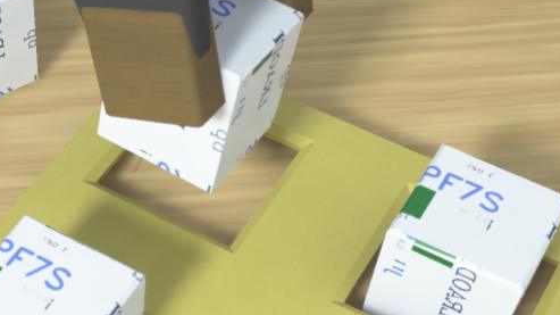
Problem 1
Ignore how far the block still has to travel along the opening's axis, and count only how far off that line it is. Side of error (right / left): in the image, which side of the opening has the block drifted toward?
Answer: Left
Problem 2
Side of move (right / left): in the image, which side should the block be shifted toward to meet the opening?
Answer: Right
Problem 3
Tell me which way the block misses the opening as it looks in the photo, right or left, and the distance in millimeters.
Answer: Left, 3.4 millimeters
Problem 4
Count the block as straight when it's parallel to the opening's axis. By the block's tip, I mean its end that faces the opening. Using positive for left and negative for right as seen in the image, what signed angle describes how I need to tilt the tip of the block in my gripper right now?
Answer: -6°
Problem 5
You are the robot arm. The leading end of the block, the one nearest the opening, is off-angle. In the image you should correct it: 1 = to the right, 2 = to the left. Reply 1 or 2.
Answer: 1
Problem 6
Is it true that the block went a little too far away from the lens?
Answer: No
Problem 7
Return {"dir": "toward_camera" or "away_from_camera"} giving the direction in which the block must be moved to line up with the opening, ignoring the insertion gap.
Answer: {"dir": "away_from_camera"}
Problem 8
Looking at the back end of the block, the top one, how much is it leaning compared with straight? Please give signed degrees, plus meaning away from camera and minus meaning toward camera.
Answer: +6°
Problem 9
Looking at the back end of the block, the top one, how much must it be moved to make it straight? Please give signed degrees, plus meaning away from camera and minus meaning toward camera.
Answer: -6°
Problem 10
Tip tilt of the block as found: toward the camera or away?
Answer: As found, the tip is tilted 6° toward the camera.
